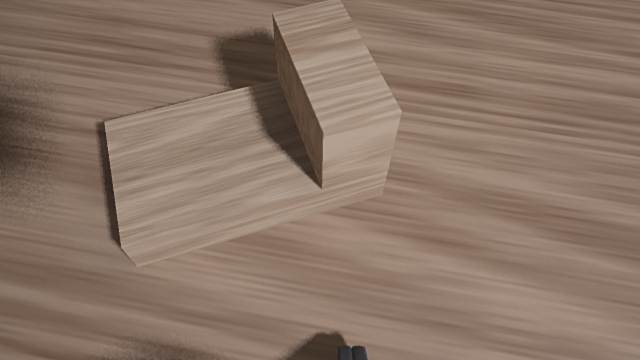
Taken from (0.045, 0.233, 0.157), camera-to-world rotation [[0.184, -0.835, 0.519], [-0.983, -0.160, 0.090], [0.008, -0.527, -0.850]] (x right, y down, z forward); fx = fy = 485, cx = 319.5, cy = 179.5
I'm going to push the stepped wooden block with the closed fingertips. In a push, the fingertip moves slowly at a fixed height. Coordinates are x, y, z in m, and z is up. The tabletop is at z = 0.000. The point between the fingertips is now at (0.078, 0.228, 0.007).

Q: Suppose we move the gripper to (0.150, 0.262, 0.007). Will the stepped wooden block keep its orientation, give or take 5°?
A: No

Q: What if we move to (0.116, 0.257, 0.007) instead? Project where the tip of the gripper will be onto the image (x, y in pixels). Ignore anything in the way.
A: (286, 226)
